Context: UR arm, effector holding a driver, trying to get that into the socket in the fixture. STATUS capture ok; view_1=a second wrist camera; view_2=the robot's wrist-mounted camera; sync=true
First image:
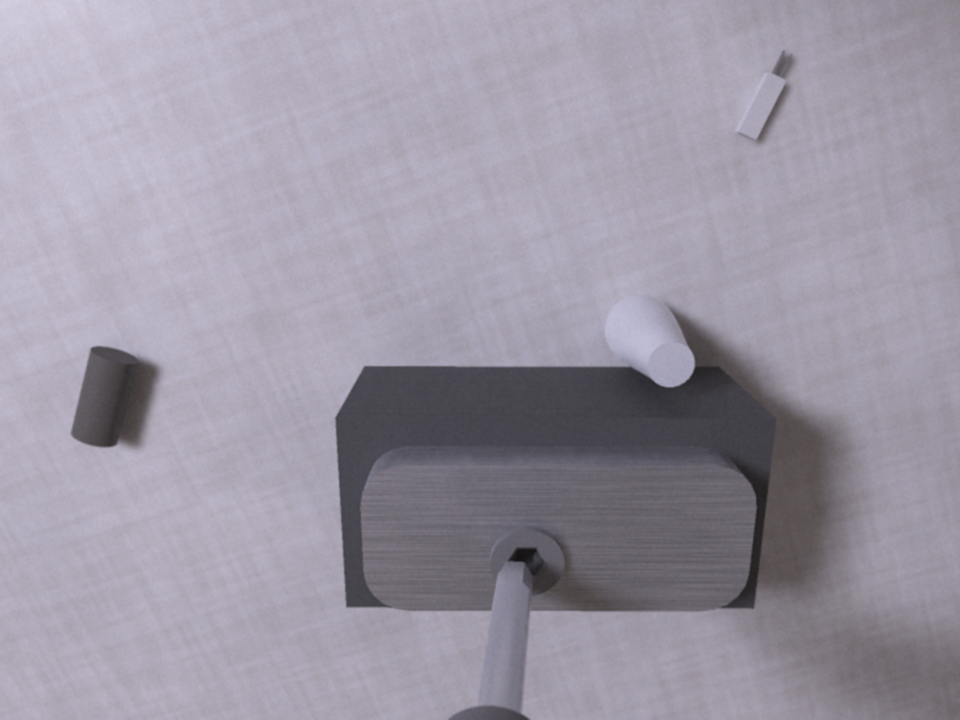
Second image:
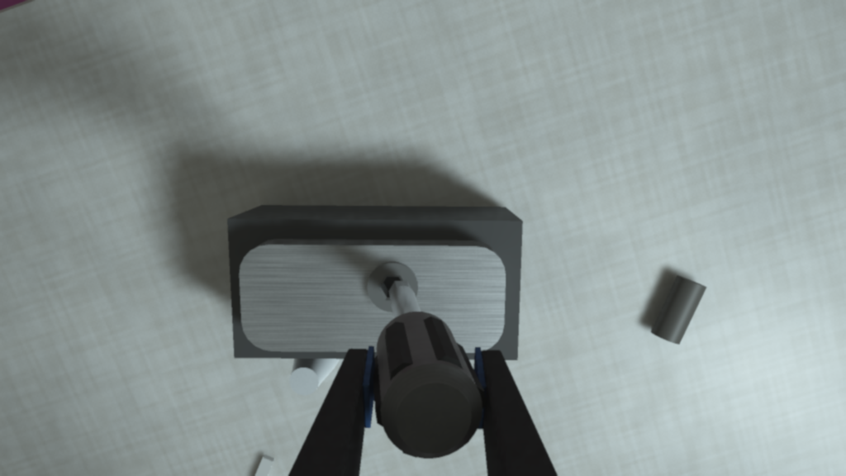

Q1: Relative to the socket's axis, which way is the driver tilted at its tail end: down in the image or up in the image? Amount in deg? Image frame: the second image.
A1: Down, 0.7 degrees
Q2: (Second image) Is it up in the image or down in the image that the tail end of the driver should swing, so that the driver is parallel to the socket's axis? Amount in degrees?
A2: Up, 0.7 degrees
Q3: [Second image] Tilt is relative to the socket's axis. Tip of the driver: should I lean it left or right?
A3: Right.
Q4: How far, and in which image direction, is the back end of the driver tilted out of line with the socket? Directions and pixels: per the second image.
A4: 6.2° to the right
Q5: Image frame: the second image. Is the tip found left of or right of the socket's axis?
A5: Right
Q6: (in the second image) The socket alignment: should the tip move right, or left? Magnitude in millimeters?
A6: Left, 3.3 mm
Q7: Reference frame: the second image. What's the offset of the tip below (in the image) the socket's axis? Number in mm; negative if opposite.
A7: -0.2
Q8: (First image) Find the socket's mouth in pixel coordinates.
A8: (527, 564)
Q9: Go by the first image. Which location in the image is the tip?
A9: (515, 574)
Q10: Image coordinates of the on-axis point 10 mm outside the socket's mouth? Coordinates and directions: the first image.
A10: (529, 585)
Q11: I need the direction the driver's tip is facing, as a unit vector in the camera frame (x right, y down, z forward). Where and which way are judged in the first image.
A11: [0.11, -0.26, 0.96]
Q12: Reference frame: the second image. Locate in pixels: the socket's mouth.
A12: (392, 287)
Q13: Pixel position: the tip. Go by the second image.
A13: (400, 290)
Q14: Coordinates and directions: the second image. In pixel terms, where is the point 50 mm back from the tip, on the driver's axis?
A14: (412, 336)
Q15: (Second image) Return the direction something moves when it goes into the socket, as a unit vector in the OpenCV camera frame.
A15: [0.00, -0.17, 0.99]
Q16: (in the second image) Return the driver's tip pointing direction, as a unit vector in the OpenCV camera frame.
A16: [-0.11, -0.18, 0.98]
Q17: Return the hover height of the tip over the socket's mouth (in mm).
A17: 4.7 mm
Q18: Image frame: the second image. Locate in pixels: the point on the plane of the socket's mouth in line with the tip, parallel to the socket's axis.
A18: (401, 287)
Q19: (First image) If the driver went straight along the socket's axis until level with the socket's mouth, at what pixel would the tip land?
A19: (514, 564)
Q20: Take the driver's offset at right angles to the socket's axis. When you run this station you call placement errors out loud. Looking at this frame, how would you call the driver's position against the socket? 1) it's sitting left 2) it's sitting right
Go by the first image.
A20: 1
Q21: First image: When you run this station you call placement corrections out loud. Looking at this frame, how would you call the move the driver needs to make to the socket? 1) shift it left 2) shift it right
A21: 2
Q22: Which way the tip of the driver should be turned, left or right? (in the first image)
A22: It should be turned to the left.
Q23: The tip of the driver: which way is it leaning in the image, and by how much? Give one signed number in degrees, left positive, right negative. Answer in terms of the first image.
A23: -6.1°
